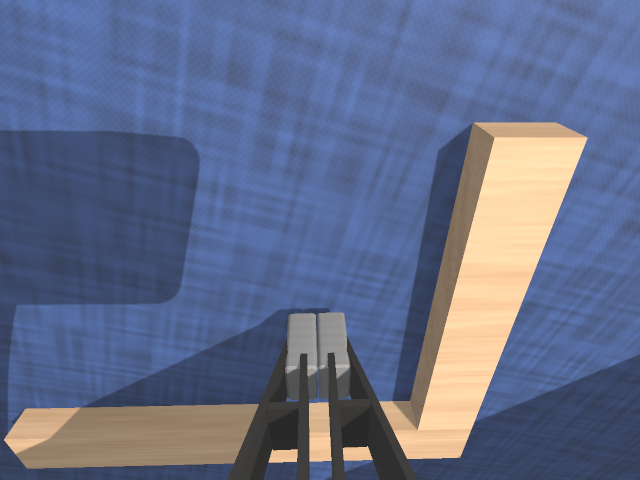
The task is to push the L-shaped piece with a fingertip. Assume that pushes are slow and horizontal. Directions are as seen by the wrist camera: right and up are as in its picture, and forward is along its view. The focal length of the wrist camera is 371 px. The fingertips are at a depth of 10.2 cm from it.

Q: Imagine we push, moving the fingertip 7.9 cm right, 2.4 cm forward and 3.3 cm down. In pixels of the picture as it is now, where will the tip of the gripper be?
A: [549, 408]

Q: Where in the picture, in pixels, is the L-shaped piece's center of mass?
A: [321, 392]

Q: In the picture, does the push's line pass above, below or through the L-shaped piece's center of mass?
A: Above it

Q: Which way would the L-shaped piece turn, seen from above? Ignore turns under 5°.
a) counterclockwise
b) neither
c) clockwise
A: c
